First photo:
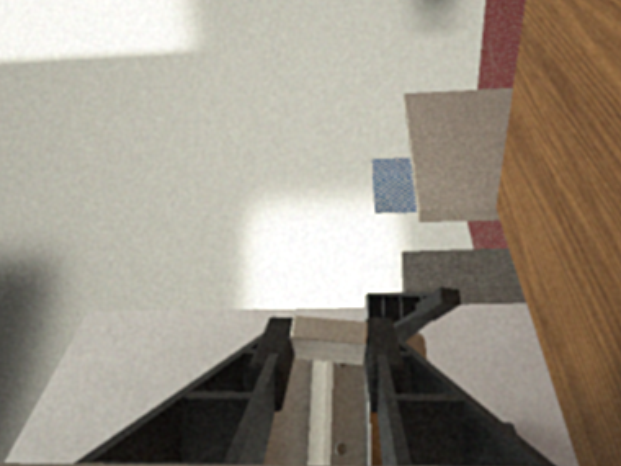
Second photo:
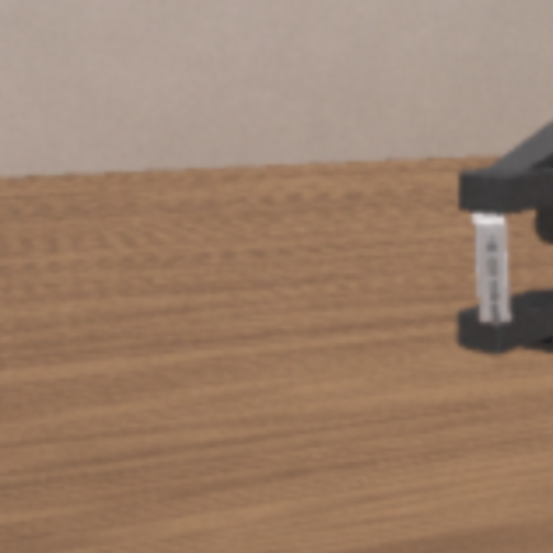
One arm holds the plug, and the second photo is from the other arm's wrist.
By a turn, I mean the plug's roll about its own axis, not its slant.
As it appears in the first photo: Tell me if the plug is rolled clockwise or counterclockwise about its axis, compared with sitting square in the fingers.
Clockwise
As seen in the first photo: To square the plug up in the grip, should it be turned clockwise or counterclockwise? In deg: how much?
Counterclockwise, 5 degrees
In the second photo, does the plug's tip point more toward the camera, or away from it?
Toward
